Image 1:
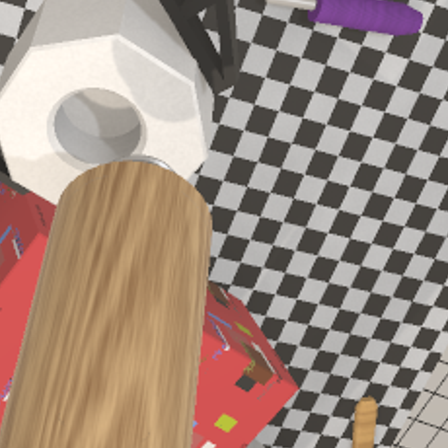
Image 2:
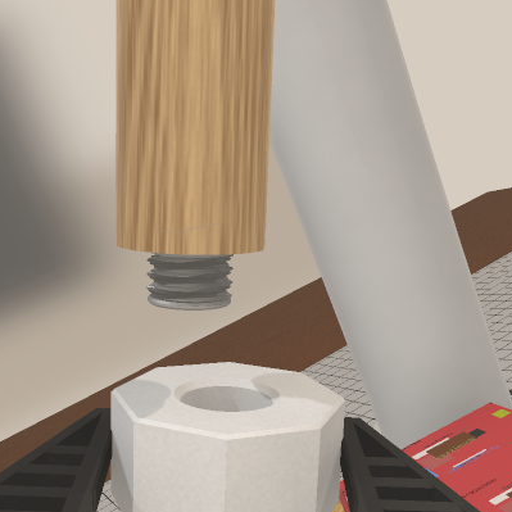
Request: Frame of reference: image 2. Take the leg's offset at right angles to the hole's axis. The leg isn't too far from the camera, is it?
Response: Yes, it is.
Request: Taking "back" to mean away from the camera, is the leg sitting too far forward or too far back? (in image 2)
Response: too far back
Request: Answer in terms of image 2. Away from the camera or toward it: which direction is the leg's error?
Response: Away from the camera.
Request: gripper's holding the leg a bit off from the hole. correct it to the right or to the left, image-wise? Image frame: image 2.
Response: to the right
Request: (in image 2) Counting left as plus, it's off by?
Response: 7.3 mm
